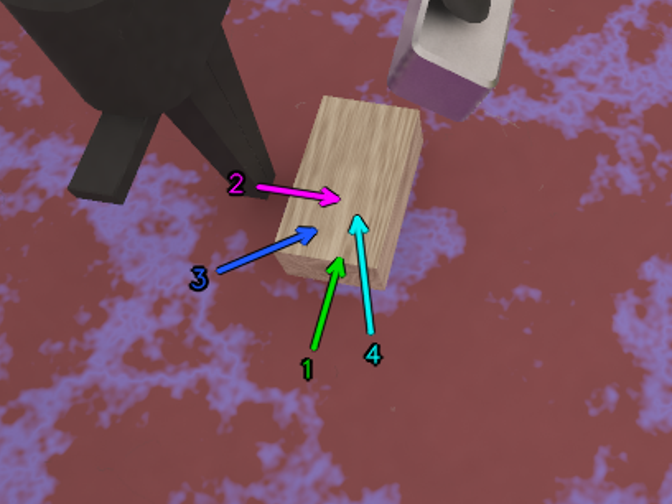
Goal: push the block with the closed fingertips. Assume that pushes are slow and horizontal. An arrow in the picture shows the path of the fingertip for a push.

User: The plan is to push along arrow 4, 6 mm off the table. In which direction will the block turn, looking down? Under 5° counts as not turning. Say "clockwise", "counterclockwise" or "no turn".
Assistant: no turn
